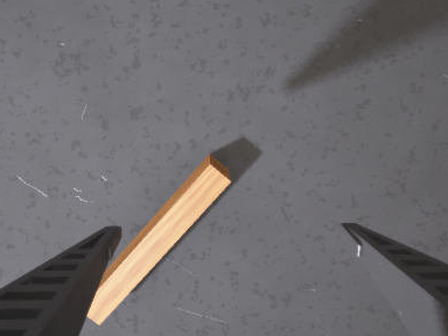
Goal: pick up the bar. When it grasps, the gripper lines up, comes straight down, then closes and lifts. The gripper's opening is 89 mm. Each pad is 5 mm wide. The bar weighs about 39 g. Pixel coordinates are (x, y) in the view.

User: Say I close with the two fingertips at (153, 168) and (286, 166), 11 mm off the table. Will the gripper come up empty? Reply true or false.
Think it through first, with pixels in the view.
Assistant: Way in: clear.
The fingers overlap it by 17 mm from their tips.
They meet a corner or a slope.
That's too steep for friction to hold.
Answer: true
